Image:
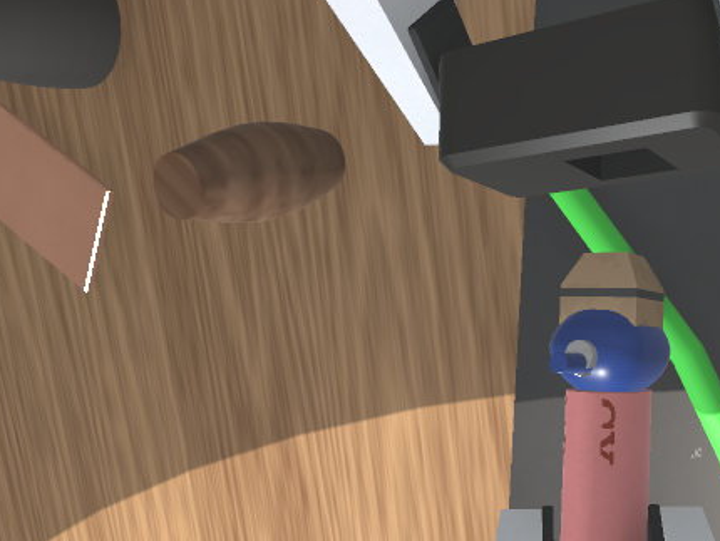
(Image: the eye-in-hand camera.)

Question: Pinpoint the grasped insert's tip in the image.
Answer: [614, 254]
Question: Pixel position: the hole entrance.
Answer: [622, 165]
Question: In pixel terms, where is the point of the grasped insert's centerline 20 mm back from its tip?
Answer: [609, 410]
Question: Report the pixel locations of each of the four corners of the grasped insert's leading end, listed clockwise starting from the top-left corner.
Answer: [584, 252], [627, 252], [644, 256], [602, 257]
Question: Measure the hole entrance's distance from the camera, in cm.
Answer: 12.2 cm
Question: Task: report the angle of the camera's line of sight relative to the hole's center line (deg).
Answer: 74
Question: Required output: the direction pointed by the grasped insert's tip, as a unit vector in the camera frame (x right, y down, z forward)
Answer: [0.04, -1.00, 0.08]
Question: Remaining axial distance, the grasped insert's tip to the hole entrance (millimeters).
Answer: 12.3 mm
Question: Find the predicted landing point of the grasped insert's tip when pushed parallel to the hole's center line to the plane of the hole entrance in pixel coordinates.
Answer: [612, 162]
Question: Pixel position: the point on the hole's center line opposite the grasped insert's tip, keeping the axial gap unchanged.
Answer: [624, 256]
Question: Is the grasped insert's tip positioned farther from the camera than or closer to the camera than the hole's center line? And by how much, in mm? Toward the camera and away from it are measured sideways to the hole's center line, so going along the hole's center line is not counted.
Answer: 1.5 mm closer
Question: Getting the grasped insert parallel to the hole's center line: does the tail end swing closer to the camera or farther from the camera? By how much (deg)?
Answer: 4° closer
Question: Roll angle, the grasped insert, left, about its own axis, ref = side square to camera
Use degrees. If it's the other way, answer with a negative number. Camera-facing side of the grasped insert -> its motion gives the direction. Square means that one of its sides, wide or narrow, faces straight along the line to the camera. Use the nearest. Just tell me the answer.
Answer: +22
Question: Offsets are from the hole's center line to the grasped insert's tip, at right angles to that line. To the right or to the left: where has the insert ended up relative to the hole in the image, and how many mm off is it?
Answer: To the left, 1.3 mm
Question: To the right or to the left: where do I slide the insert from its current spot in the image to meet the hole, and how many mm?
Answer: To the right, 1.3 mm
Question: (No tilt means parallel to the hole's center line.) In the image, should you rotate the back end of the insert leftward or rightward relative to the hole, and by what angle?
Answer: Rightward, 3°
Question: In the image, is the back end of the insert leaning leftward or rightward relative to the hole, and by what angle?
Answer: Leftward, 3°
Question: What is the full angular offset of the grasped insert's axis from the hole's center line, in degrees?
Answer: 5
